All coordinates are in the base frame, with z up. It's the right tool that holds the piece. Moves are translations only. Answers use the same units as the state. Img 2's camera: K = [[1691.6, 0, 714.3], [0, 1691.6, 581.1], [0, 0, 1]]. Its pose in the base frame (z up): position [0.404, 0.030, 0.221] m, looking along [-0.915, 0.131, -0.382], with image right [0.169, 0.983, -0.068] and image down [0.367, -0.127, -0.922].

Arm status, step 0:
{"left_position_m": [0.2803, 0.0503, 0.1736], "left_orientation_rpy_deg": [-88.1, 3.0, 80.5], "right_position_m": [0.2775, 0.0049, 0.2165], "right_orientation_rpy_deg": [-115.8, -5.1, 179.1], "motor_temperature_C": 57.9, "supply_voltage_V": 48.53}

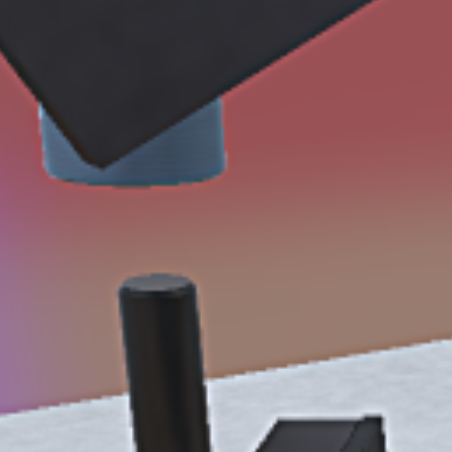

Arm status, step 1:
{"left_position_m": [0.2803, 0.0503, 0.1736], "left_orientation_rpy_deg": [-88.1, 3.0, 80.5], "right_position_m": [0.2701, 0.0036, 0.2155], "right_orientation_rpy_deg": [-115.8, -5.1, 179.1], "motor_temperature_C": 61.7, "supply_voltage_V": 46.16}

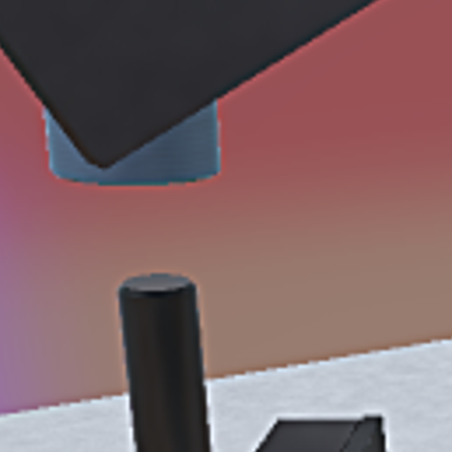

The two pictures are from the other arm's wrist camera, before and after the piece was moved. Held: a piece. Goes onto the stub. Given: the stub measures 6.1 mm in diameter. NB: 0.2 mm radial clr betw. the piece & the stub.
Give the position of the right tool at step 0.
[0.2775, 0.0049, 0.2165]

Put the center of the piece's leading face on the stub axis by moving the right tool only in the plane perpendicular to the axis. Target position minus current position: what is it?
[-0.0035, 0.0001, 0.0002]

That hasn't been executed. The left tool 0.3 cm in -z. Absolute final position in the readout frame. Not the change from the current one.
[0.2803, 0.0503, 0.1706]
